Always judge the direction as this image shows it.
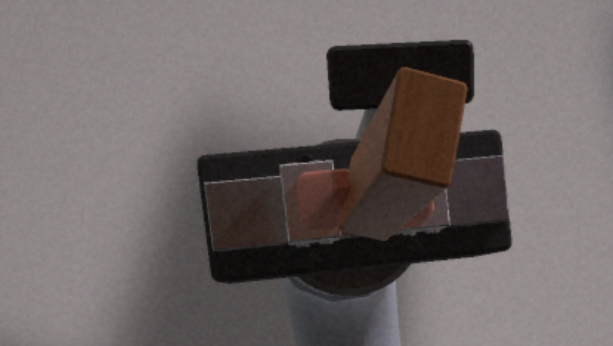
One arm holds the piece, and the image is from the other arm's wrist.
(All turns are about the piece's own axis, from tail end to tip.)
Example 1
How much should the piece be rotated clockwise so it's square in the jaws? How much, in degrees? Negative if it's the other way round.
-17

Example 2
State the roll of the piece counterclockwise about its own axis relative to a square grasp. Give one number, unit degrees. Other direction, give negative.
-17

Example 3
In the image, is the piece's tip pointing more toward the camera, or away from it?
toward
